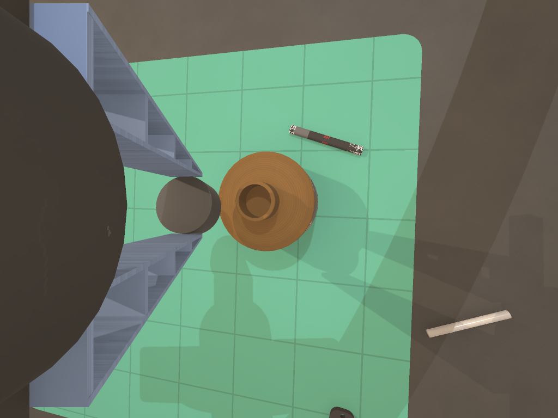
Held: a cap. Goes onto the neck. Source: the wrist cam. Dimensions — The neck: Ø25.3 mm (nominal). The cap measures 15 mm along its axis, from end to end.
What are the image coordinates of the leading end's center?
[195, 208]
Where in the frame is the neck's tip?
[254, 201]
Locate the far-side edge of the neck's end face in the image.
[235, 201]
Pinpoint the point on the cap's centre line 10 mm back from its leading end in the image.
[187, 205]
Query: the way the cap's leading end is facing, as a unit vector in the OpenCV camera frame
[0.11, 0.17, 0.98]
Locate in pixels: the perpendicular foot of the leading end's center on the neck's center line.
[249, 200]
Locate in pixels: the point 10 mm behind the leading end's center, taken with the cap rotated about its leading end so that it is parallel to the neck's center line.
[186, 208]
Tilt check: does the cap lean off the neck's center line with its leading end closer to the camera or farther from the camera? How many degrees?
Farther, 6°
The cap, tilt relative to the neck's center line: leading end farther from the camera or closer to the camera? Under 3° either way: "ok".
Farther
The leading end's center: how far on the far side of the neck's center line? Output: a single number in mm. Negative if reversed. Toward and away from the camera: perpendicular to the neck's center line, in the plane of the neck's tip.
+34
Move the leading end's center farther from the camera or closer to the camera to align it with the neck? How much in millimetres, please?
Closer, 34 mm
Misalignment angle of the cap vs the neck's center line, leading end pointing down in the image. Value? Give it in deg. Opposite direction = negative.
+10
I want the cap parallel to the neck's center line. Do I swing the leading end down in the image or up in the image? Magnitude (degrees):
Up, 10°
